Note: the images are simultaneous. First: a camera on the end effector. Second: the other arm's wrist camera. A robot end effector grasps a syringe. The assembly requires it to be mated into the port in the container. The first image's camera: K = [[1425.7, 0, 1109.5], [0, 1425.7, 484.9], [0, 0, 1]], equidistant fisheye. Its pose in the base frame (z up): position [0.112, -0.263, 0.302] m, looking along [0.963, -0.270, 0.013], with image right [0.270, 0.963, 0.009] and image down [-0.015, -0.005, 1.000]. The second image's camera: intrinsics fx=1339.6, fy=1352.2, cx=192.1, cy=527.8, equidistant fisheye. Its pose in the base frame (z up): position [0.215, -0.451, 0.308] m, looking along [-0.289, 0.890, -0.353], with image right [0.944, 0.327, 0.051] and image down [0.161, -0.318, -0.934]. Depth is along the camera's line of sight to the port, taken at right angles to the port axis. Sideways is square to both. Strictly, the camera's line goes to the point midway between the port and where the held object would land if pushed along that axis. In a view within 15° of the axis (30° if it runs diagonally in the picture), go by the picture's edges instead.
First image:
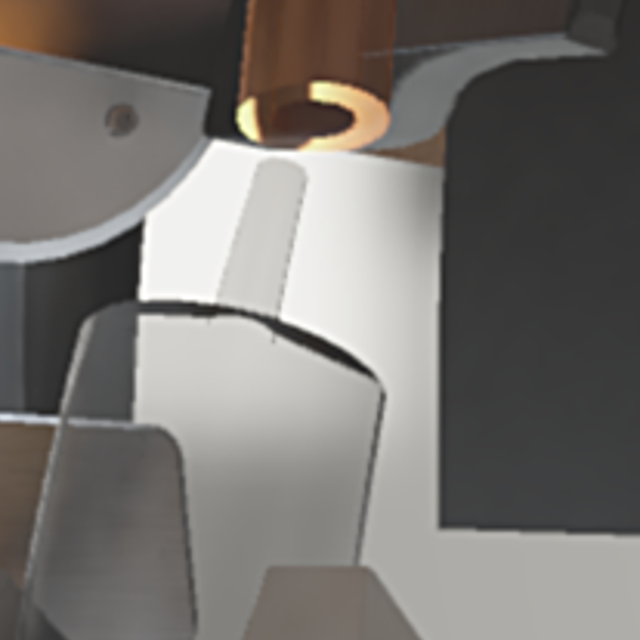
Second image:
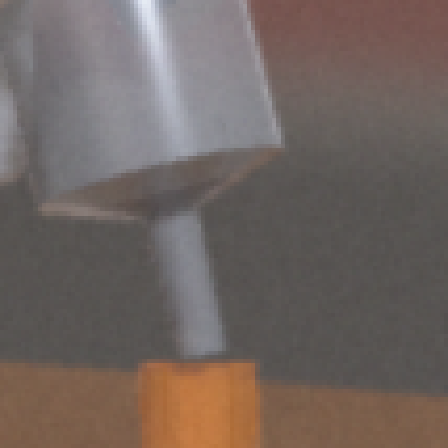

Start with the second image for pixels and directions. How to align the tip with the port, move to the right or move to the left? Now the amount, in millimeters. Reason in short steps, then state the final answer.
Tip at [203, 354], port at [198, 364]
Gap along the axis ≈ 1.1 mm
Pushed straight in, it lands at [203, 366]
Its miss has a component of 5.6 px to the right
Scale that way ≈ 11.17 px/mm
Offset = 5.6 / 11.17 = 0.5 mm
Answer: left, 0.5 mm
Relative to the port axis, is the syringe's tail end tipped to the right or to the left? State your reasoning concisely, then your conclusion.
Tip at [203, 354]
30 mm back along its center line: [121, 23]
If it were straight, that would be at [196, 13]
The difference has a component of 75.1 px to the left
At about 11.42 px/mm, that's 75.1 / 11.42 = 6.6 mm
Its tail end leans asin(6.6 / 30) = 13° that way, so its tip points to the right
Answer: left
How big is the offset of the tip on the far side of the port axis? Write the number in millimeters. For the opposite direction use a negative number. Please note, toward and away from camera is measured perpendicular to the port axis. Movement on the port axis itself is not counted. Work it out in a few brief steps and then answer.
The second image: tip at [203, 354], port at [198, 364]
The first image: tip at [282, 171], port at [313, 119]
Let g be the gap along the axis, d the offset away from the second image's camera, and s the offset to the right in the second image
s ≈ 0.5 mm
In the second image it looks 0.9 mm out along the axis: 1.0 g + 0.03 d = 0.9
In the first image it looks 3.7 mm out along the axis: 0.9 g - 0.41 d + 0.18 s = 3.7
Solving: g = 1.1 mm, d = -6.4 mm
Answer: -6.4
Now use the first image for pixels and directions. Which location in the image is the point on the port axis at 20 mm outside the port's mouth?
[307, 407]
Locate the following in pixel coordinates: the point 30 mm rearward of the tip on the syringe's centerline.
[192, 583]
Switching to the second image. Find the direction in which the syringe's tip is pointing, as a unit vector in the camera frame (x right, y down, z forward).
[0.24, 0.96, 0.14]
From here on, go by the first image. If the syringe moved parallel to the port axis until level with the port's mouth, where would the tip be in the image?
[283, 157]
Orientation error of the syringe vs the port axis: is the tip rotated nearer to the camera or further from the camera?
further
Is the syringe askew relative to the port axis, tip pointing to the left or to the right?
right
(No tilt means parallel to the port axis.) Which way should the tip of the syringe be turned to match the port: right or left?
Left
